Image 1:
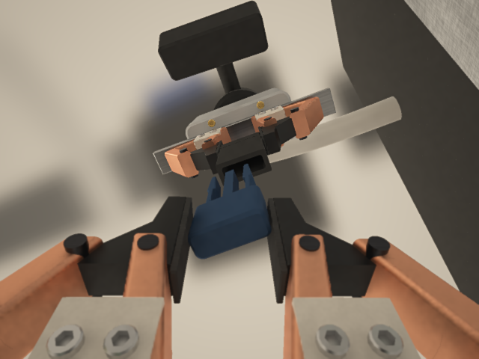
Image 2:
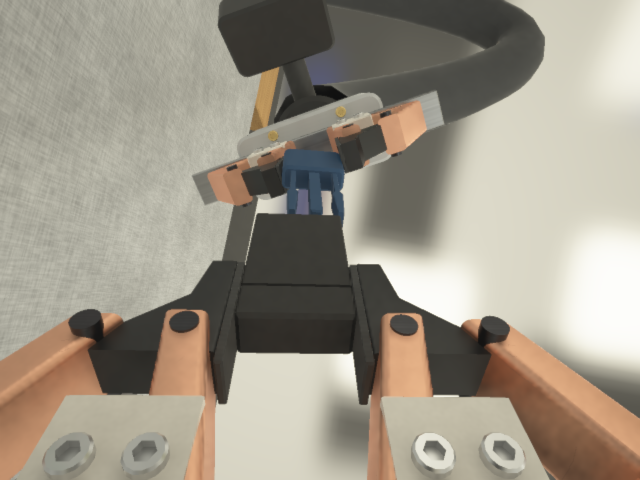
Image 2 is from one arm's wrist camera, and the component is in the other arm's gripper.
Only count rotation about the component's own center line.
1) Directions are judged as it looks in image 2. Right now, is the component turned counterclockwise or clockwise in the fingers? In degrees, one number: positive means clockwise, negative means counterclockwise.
+24
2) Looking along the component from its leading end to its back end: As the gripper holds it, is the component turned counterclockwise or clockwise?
clockwise
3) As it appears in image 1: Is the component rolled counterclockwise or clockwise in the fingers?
counterclockwise
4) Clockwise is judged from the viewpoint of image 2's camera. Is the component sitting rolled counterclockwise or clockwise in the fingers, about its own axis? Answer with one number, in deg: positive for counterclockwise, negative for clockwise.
-24
